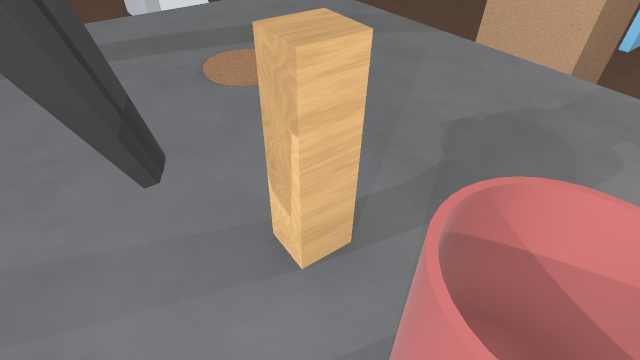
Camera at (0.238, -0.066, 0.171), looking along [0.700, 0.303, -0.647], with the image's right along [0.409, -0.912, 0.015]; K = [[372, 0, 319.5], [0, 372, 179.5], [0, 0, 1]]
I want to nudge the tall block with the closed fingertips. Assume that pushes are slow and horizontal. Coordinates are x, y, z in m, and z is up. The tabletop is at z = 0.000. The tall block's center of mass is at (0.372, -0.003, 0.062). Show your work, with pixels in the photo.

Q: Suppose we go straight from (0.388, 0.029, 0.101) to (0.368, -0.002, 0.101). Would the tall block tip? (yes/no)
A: Center of mass: (311, 154)
Path: (264, 54) to (304, 84)
The push is 0.101 m up, and the edge of the base is 0.016 m past the center of mass.
Tipping takes table friction over about 0.2, and most tables have more.
Answer: yes
